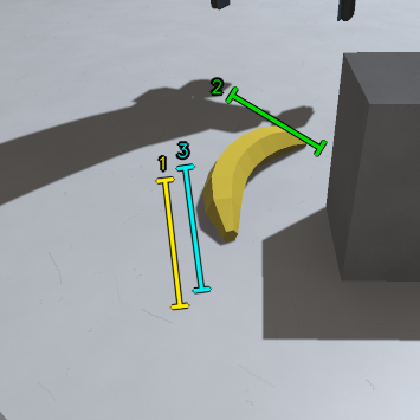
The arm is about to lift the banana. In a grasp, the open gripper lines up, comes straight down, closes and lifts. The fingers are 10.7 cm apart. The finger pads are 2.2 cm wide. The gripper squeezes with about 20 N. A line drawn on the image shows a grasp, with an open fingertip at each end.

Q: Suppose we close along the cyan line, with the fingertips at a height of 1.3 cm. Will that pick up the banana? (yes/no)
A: no
